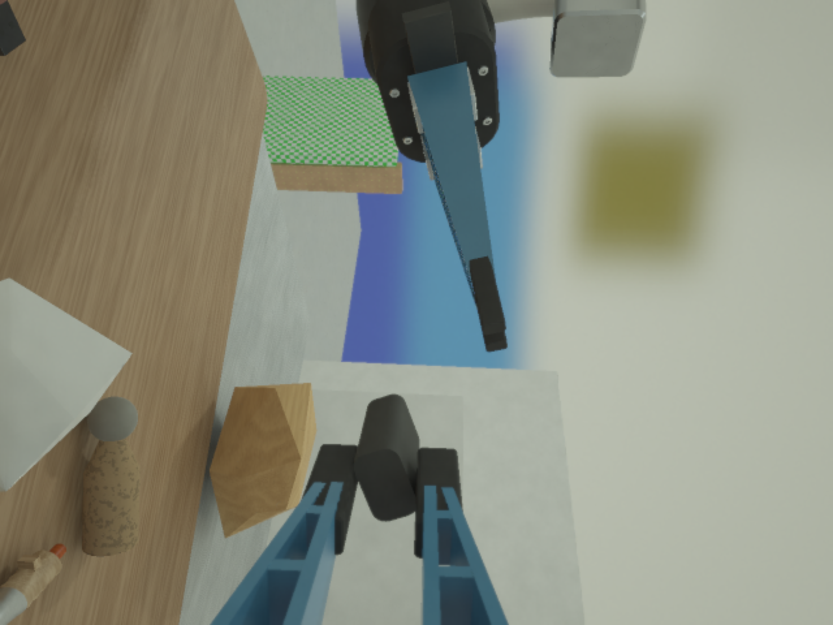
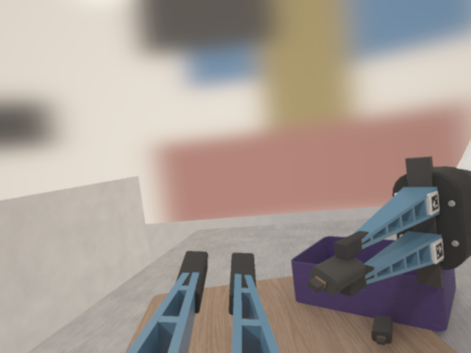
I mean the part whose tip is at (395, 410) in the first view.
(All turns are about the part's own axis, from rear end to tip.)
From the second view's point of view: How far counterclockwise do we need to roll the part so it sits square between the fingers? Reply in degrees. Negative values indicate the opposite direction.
21
